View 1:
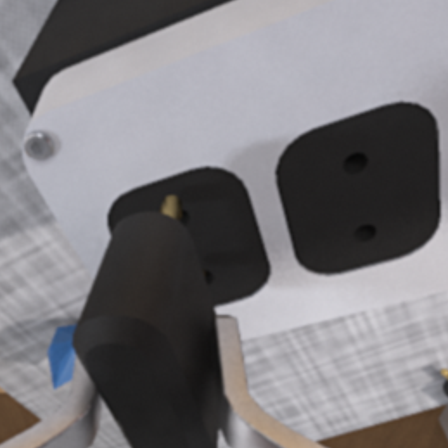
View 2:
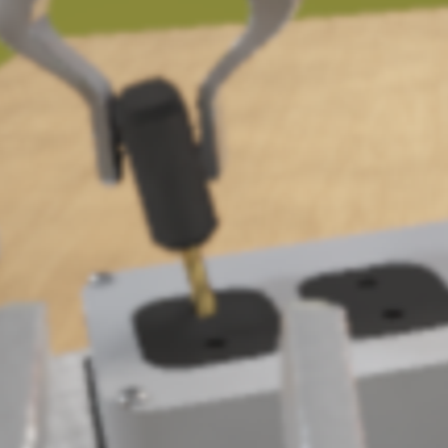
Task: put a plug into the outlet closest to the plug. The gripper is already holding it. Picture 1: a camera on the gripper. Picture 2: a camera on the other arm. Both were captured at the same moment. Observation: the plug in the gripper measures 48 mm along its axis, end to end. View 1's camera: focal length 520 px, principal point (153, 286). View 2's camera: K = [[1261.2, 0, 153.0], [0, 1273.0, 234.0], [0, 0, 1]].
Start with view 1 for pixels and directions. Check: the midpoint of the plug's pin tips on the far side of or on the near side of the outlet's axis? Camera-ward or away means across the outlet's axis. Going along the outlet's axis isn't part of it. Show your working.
View 1: tip at (185, 238), outlet at (192, 249)
View 2: tip at (203, 299), outlet at (208, 325)
Let g be the gap along the axis, d the offset away from view 1's camera, and s the offset to the right in view 1
s ≈ -1.4 mm
In view 1 it looks -2.5 mm out along the axis: 0.62 g + 0.79 d + 0.01 s = -2.5
In view 2 it looks 5.9 mm out along the axis: 0.92 g - 0.39 d - 0.06 s = 5.9
Solving: g = 3.7 mm, d = -6.1 mm
=> near side
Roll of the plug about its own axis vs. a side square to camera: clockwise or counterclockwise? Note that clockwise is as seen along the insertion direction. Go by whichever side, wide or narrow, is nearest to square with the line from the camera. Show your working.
Across its tip, its midline runs from (176, 240) to (194, 237)
Square to the camera, that would run from (175, 237) to (194, 240)
So it's rolled about 25° counterclockwise
=> counterclockwise
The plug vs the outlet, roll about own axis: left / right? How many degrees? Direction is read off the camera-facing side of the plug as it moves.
right, 3°
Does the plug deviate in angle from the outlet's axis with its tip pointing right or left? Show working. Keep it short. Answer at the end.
Tip at (185, 238)
30 mm back along its center line: (164, 336)
If it were straight, that would be at (191, 338)
The difference has a component of 26.4 px left
At about 5.54 px/mm, that's 26.4 / 5.54 = 4.8 mm
Its rear end leans asin(4.8 / 30) = 9° that way, so its tip points right
=> right
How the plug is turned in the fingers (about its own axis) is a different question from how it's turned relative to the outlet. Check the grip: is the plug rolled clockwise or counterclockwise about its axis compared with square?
counterclockwise
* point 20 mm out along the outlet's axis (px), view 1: (196, 309)
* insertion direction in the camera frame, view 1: [0.01, -0.67, 0.74]
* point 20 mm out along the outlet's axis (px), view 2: (199, 239)
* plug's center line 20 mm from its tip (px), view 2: (179, 215)
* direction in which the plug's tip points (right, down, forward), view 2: [0.27, 0.92, 0.28]
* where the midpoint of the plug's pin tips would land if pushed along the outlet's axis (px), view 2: (204, 314)
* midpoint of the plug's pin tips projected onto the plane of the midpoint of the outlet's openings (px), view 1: (184, 229)
